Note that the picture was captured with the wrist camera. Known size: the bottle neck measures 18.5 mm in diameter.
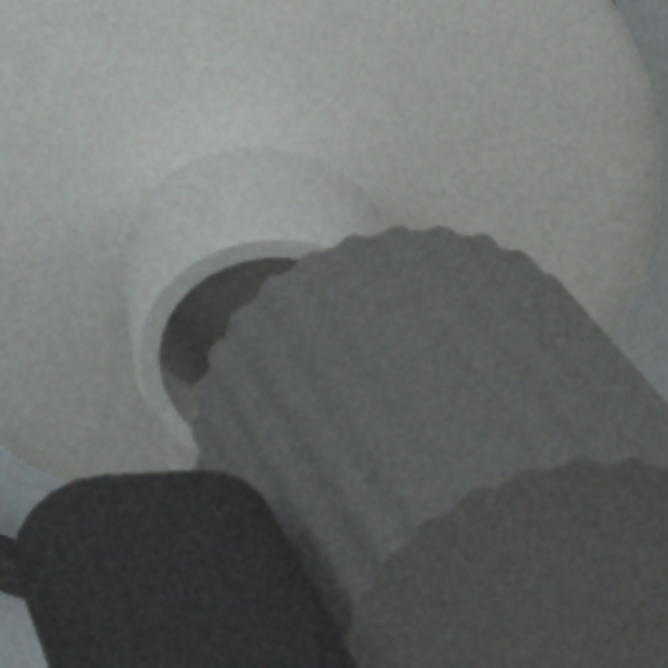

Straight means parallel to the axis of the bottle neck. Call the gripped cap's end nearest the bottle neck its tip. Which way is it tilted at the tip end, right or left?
left
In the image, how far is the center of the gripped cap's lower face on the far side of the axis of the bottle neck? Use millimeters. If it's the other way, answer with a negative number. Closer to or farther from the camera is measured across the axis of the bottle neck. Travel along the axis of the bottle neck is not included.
-5
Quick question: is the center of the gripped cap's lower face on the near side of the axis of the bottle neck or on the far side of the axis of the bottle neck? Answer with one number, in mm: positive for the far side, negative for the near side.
-5
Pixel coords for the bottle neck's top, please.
(278, 361)
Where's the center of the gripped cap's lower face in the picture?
(394, 408)
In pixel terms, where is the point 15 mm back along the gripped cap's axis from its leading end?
(505, 571)
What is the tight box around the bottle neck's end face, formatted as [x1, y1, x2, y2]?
[133, 234, 427, 483]
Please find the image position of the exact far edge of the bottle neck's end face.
(310, 481)
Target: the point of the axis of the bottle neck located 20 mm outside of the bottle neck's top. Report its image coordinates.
(320, 550)
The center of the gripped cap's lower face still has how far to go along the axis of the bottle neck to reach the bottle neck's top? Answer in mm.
15 mm
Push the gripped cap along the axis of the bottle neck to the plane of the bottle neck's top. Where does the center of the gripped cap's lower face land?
(356, 279)
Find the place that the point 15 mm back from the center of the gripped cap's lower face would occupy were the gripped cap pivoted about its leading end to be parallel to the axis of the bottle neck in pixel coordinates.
(442, 569)
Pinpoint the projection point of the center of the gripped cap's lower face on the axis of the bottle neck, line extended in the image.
(308, 495)
